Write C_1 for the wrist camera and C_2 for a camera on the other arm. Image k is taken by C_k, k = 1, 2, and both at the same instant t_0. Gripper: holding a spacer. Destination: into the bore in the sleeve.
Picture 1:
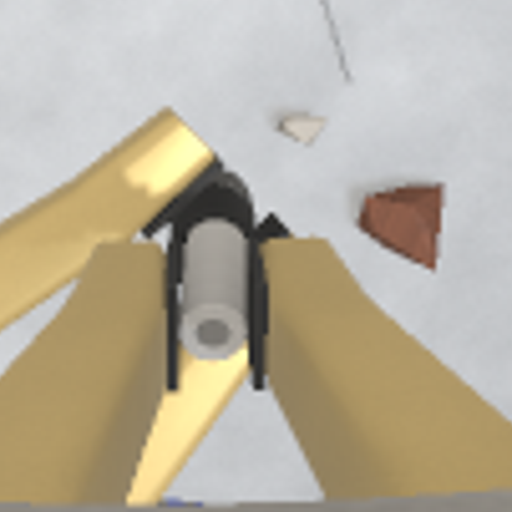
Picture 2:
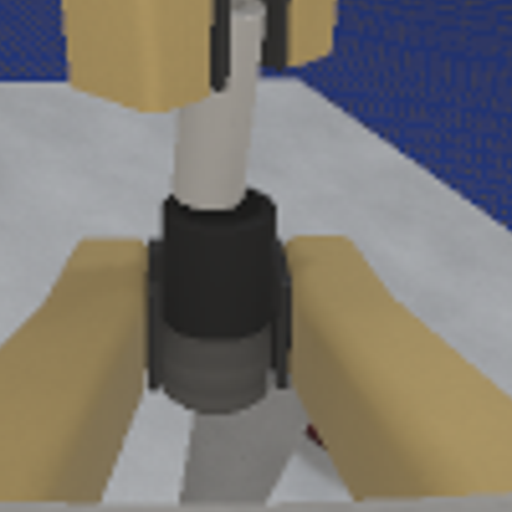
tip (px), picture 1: (215, 247)
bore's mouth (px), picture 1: (215, 255)
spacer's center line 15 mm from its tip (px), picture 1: (213, 303)
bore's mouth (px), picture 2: (218, 204)
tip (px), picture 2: (207, 191)
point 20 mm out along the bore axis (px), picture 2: (219, 25)
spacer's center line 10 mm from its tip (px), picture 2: (216, 109)
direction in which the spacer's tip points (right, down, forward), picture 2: [-0.06, 0.89, 0.45]
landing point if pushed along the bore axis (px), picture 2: (207, 199)
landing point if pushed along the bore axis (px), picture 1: (215, 244)

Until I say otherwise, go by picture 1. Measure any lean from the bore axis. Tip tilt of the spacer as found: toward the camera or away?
As found, the tip is tilted 8° toward the camera.

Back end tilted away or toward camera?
away

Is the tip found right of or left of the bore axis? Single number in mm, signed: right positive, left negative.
0

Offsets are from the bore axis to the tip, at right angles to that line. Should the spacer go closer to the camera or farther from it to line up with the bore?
Farther

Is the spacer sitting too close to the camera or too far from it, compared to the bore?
Too close
